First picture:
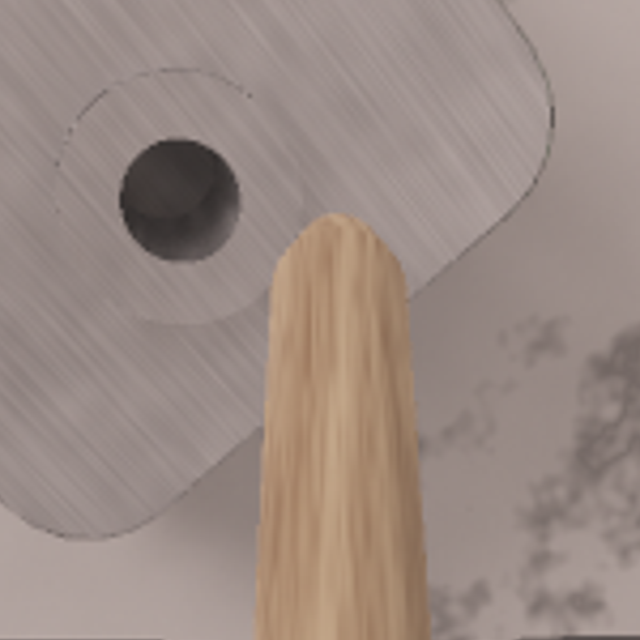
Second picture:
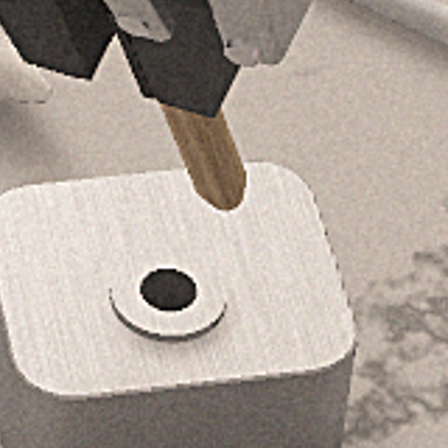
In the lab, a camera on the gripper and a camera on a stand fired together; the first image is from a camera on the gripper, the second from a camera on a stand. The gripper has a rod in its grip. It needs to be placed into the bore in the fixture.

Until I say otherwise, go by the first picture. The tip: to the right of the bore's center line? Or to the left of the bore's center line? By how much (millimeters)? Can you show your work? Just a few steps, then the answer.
Tip at [339, 253], bore at [180, 201]
Gap along the axis ≈ 25.7 mm
Pushed straight in, it lands at [285, 193]
Its miss has a component of 105.4 px to the right
Scale that way ≈ 13.76 px/mm
Offset = 105.4 / 13.76 = 7.7 mm
Answer: right, 7.7 mm
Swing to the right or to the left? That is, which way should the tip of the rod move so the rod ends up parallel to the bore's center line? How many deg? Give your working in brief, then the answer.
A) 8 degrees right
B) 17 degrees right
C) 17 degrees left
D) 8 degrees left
Tip at [339, 253]
30 mm back along its center line: [341, 554]
If it were straight, that would be at [442, 370]
The difference has a component of 95.3 px to the left
At about 21.79 px/mm, that's 95.3 / 21.79 = 4.4 mm
Its back end leans asin(4.4 / 30) = 8° that way, so its tip points to the right
Answer: D
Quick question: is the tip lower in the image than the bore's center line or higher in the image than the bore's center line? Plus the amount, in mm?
higher, 0.4 mm
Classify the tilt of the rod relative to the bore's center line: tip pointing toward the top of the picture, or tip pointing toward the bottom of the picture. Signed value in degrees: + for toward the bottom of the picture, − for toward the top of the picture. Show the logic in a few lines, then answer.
Tip at [339, 253]
30 mm back along its center line: [341, 554]
If it were straight, that would be at [442, 370]
The difference has a component of 189.2 px toward the bottom of the picture
At about 21.46 px/mm, that's 189.2 / 21.46 = 8.8 mm
Its back end leans asin(8.8 / 30) = 17° that way, so its tip points toward the top of the picture
Answer: -17
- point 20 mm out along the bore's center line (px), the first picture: [202, 248]
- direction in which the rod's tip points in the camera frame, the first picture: [-0.04, -0.67, 0.74]
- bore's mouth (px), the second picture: [168, 290]
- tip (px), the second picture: [226, 196]
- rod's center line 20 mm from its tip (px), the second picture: [199, 127]
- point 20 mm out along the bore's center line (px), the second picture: [176, 203]
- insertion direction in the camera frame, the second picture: [0.06, 0.72, 0.69]
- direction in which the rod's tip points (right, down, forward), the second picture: [0.34, 0.55, 0.76]
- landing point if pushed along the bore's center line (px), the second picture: [215, 308]
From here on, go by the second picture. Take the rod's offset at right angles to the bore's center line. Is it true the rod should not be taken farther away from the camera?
No
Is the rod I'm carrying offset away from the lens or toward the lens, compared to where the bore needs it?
It's offset toward the lens.
